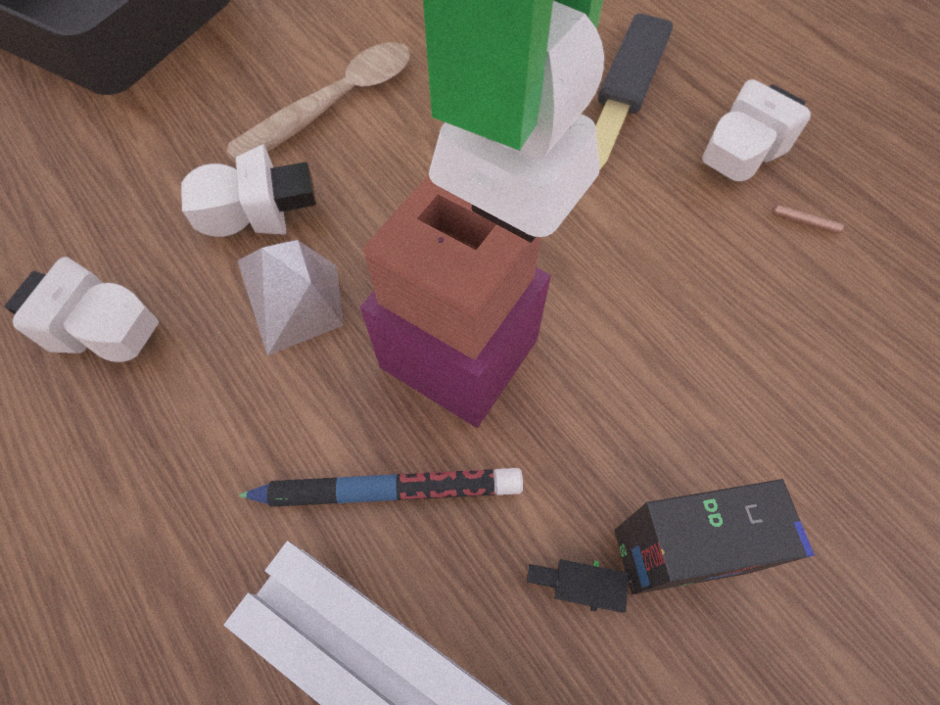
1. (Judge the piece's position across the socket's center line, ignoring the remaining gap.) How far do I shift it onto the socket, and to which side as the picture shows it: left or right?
16 mm to the left
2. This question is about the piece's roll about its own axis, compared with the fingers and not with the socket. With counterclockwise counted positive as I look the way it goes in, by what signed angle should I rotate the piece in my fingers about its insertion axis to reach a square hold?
7°
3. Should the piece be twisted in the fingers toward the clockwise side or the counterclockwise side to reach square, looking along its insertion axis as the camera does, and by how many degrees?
the counterclockwise side, 7 degrees
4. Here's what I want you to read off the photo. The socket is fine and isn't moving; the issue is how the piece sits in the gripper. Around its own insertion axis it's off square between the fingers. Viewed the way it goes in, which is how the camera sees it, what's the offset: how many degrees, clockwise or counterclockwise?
7 degrees clockwise
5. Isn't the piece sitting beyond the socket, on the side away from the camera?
No
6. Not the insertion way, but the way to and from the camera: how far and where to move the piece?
13 mm farther from the camera
